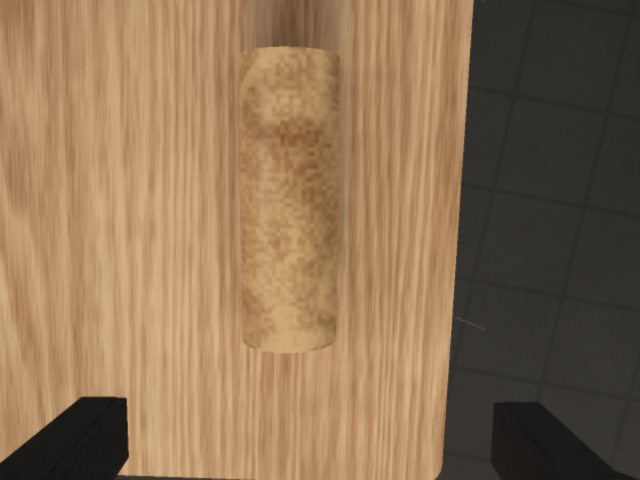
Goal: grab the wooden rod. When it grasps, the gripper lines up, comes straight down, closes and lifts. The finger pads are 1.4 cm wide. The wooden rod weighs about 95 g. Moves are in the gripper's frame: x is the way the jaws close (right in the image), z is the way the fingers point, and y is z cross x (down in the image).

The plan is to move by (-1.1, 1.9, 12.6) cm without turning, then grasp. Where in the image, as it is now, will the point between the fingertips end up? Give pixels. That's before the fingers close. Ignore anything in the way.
(290, 336)

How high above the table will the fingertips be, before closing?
1.9 cm

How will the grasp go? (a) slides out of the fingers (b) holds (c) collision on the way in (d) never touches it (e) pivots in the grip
b

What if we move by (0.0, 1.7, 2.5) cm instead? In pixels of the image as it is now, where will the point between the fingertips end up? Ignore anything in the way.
(311, 448)

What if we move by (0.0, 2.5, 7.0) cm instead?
(313, 403)

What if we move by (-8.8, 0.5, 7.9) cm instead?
(65, 337)
